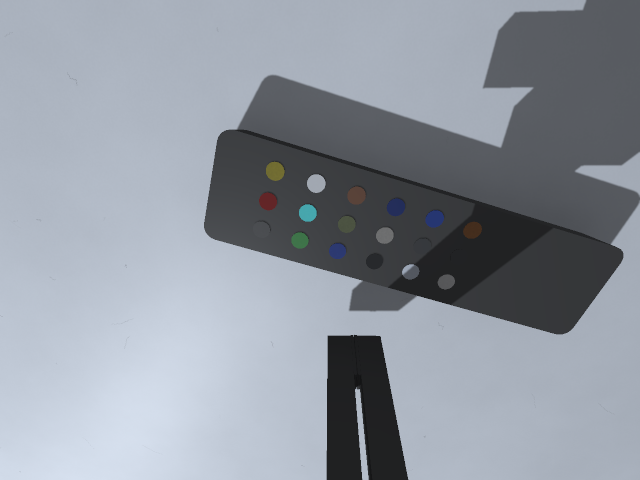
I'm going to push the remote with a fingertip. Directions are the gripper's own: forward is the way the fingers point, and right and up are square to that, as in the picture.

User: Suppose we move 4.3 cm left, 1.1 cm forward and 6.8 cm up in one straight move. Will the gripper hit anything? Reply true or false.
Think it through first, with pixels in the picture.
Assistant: Path of the gripper's tip: [353, 342] to [251, 202]
Height above the table: 1.4 cm to 1.4 cm
After 4.1 cm, a finger hits the remote at [333, 269].
Answer: true
